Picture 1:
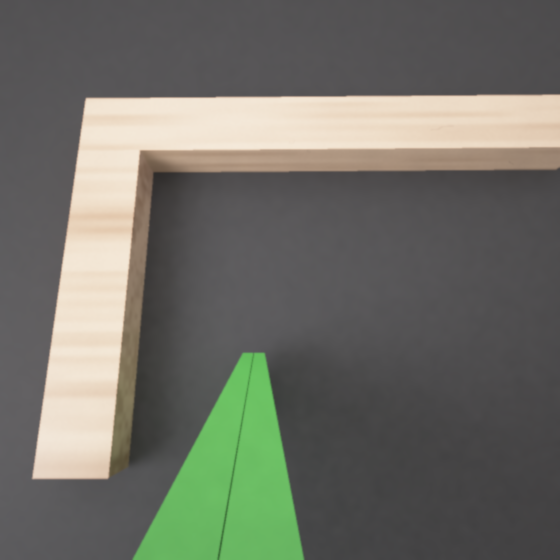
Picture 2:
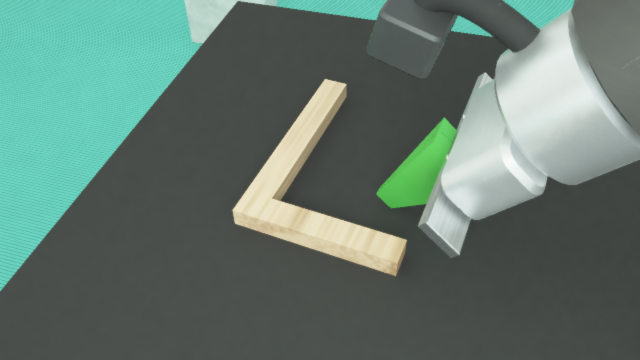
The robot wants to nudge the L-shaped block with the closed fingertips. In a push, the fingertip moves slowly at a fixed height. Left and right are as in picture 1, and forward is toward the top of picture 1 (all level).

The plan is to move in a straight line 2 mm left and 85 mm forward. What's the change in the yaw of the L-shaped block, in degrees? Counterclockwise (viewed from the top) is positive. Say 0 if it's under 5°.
0

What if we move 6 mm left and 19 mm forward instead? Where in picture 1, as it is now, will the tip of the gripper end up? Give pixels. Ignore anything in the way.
[231, 297]

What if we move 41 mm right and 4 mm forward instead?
[416, 357]

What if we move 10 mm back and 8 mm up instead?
[251, 416]
